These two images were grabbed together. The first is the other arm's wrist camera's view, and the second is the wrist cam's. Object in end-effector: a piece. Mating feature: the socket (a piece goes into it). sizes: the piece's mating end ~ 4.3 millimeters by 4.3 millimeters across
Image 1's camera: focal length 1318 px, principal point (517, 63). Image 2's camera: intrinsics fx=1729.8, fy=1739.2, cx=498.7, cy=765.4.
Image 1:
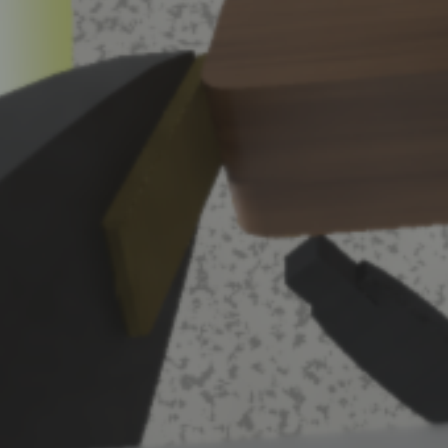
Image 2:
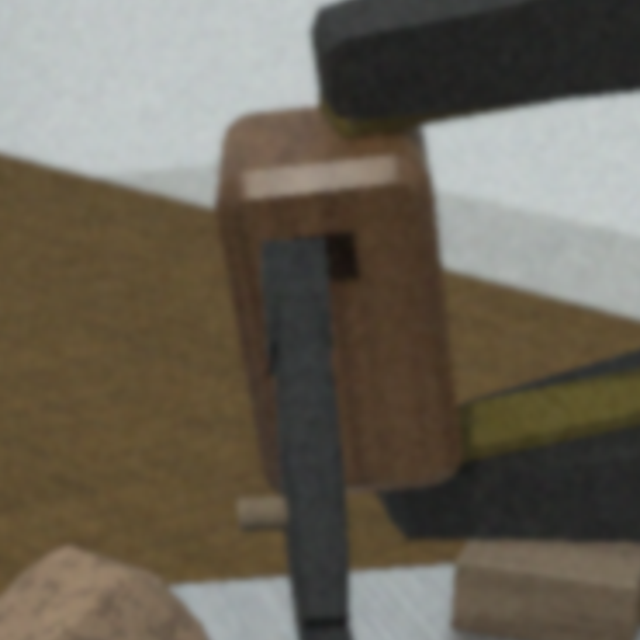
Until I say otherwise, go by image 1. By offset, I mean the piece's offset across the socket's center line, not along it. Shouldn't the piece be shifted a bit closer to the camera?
Yes
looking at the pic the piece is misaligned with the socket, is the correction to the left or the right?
to the right
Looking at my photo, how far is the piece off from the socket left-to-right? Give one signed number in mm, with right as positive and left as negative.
-4 mm
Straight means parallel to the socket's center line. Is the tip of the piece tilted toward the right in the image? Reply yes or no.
no
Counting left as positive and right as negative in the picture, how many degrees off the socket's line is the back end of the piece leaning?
-32.9°
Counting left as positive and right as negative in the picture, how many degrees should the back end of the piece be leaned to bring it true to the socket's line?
32.9°
